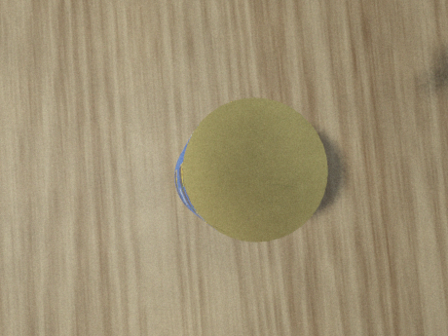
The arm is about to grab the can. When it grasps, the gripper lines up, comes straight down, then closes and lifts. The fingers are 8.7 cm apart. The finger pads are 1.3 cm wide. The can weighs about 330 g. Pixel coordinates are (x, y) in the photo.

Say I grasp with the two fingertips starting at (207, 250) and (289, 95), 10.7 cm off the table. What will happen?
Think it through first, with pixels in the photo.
Way in: clear.
The fingers overlap it by 1.5 cm from their tips.
Width at the pads: 6.5 cm
Once gripped, the pads press on it head-on.
Weight: about 330 g
Center of mass: (231, 173), 0.1 cm horizontally from the middle of where it's gripped
The pads can hold that.
Answer: It's held firmly, and lifts cleanly.
